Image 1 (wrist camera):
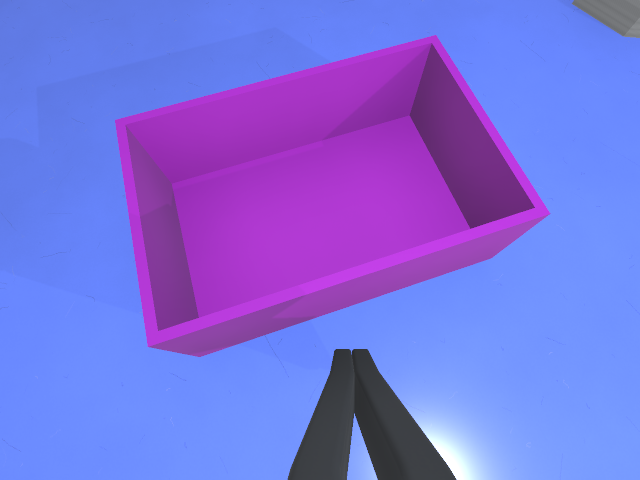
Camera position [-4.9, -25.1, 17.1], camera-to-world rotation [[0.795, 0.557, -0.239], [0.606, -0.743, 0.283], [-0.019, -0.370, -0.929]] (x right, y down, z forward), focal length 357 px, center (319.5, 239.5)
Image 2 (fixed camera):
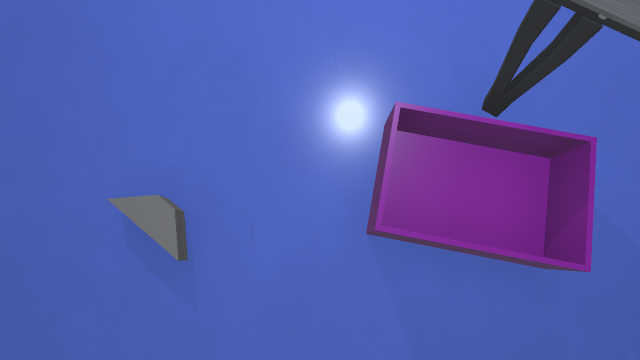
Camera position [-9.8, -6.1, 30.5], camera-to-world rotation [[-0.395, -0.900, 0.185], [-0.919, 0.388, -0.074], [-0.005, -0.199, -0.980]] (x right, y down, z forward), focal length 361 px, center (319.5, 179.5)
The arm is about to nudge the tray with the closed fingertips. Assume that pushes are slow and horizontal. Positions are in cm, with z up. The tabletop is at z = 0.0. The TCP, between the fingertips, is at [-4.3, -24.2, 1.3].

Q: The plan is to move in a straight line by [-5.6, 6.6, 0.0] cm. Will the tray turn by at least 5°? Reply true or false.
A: true

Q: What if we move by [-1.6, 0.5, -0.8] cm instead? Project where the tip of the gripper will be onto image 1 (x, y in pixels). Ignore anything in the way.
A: [328, 338]
